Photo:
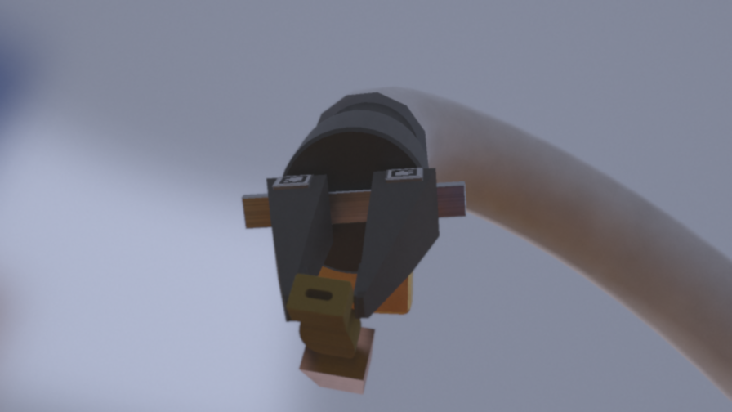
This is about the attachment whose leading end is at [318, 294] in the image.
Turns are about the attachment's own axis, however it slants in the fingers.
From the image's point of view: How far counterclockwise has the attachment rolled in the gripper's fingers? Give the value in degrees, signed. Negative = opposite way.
-13
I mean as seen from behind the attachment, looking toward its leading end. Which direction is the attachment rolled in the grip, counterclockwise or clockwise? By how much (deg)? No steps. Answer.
13° counterclockwise
